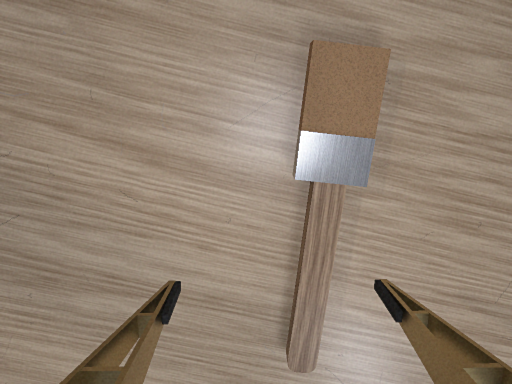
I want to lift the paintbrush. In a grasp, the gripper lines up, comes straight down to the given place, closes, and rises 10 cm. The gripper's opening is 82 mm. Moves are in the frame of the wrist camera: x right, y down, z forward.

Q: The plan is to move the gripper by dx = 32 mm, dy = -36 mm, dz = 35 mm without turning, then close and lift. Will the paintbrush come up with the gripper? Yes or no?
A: No

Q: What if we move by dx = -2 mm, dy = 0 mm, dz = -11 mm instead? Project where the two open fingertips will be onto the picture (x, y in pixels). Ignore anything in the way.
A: [170, 292] and [376, 290]
